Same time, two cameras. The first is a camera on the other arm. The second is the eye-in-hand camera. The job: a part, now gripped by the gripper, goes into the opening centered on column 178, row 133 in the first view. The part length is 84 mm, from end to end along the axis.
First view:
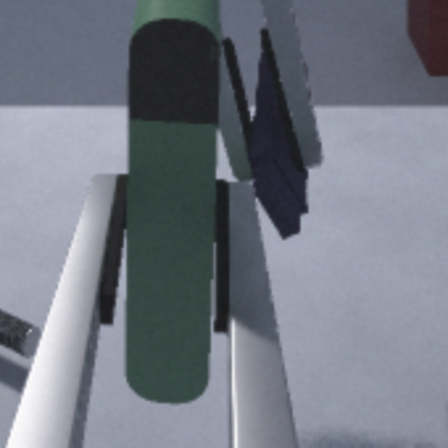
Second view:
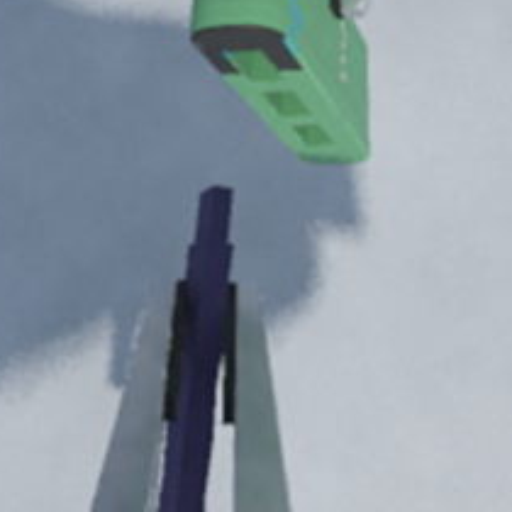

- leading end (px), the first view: (276, 213)
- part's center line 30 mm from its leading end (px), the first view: (280, 141)
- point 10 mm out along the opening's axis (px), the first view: (180, 107)
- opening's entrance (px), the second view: (286, 105)
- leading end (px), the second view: (216, 190)
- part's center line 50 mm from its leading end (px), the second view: (184, 477)
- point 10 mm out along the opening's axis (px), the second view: (285, 161)
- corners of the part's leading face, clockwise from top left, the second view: (200, 192), (214, 184), (233, 187), (218, 195)
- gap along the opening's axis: 9 mm
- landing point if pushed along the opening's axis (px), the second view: (218, 145)
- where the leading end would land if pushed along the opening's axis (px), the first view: (278, 241)

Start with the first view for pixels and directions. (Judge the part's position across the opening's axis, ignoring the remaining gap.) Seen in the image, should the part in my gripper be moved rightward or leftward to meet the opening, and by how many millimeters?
Leftward, 19 mm

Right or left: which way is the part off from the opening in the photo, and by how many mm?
Right, 19 mm

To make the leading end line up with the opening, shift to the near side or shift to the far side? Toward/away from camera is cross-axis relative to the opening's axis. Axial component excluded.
near side

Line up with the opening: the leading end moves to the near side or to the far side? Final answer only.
near side

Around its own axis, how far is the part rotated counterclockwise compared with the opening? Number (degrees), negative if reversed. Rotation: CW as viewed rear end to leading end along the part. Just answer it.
-32.8

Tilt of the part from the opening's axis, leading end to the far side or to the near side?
near side

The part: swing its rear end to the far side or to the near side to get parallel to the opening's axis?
near side

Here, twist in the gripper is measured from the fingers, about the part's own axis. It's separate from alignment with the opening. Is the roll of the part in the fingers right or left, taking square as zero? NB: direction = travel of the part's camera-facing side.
left
